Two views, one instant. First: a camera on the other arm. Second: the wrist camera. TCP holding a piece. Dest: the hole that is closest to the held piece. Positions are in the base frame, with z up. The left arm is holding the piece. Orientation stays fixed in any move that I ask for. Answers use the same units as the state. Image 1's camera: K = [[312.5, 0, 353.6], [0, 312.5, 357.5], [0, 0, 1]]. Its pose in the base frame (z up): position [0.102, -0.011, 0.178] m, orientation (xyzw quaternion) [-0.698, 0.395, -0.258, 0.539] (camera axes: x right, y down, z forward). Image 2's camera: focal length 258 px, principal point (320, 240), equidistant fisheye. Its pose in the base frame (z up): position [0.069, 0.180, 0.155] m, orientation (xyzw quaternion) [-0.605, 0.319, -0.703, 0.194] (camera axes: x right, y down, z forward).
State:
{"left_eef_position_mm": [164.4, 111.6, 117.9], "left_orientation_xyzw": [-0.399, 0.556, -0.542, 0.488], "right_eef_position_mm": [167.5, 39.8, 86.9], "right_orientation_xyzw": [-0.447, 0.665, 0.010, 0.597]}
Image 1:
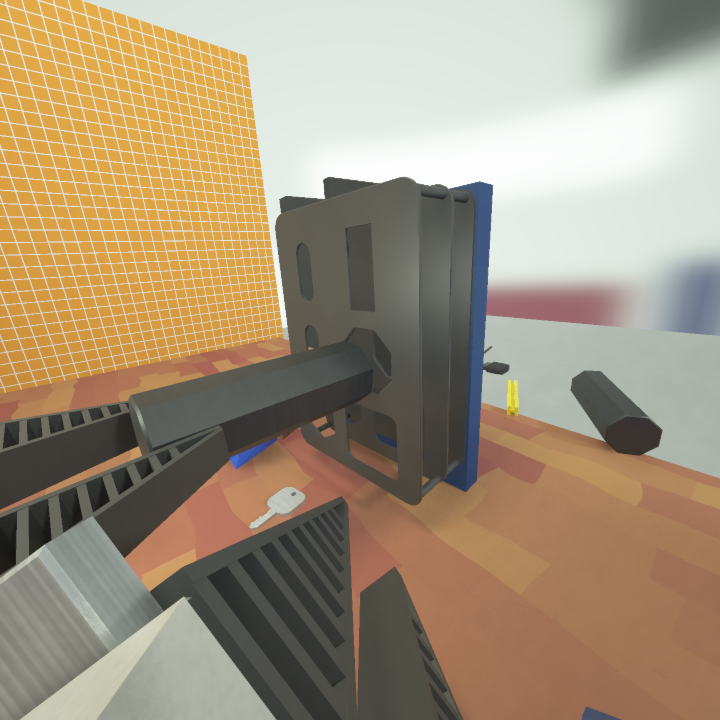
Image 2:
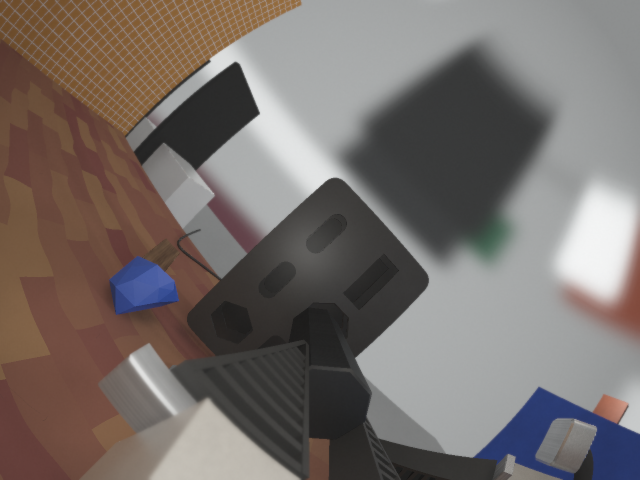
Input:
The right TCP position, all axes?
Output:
[167.5, 39.8, 86.9]
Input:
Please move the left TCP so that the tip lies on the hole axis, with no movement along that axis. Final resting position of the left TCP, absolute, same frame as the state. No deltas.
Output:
[163.4, 106.8, 122.8]
